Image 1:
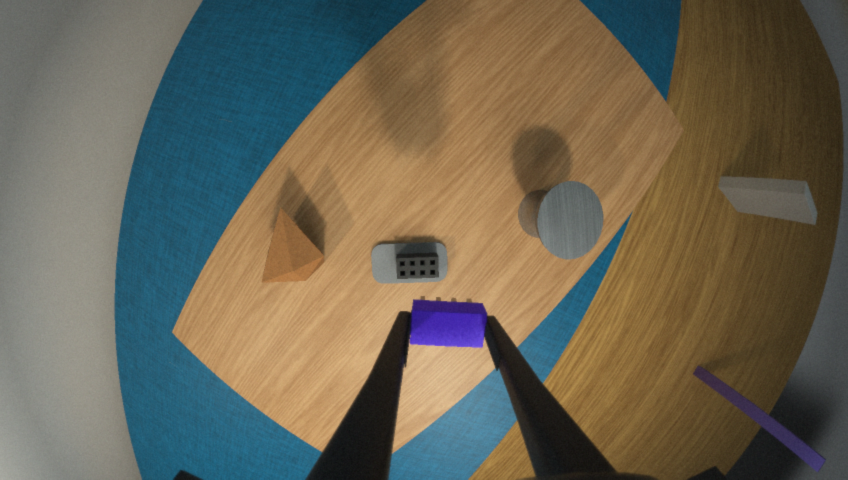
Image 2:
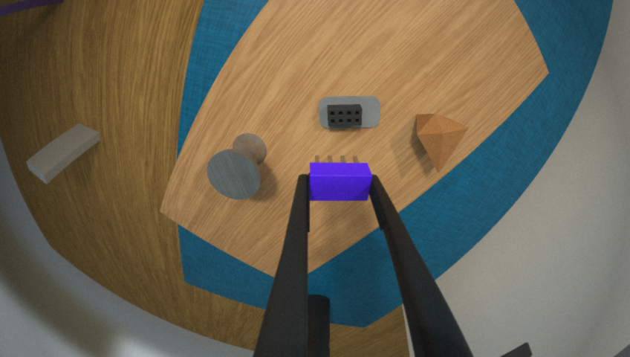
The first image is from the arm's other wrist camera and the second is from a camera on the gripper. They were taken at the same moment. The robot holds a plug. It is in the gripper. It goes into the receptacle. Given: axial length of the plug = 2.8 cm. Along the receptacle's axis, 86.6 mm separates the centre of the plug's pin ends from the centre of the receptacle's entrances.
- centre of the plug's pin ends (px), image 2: x=335, y=162
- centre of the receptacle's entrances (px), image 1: x=417, y=267
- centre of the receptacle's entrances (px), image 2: x=344, y=117
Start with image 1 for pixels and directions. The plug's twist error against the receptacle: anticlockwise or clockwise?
The twist error is clockwise.
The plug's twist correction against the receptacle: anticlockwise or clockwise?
The twist correction is anticlockwise.
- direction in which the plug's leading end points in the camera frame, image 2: [-0.01, -0.57, 0.82]
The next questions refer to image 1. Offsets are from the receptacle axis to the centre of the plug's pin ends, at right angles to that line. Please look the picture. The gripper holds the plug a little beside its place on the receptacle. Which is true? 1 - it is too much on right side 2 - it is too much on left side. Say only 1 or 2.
1
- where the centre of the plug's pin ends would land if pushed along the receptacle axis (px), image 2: x=333, y=118
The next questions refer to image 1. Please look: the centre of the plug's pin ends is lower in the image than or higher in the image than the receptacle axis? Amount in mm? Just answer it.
higher, 1 mm
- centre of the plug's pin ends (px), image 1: x=445, y=306
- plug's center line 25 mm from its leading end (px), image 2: x=339, y=185
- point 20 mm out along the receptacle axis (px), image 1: x=418, y=274
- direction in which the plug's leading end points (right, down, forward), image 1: [0.02, -0.18, 0.98]
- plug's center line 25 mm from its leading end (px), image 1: x=447, y=326
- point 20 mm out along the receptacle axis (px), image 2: x=346, y=124
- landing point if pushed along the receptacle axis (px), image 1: x=432, y=266
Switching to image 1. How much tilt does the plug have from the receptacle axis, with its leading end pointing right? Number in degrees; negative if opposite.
4
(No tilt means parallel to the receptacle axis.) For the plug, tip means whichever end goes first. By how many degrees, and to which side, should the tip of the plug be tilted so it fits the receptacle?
4° to the left
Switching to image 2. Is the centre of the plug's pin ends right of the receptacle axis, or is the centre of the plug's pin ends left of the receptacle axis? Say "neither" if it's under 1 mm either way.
left
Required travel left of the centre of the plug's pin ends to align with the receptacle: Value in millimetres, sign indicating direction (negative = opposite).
-11
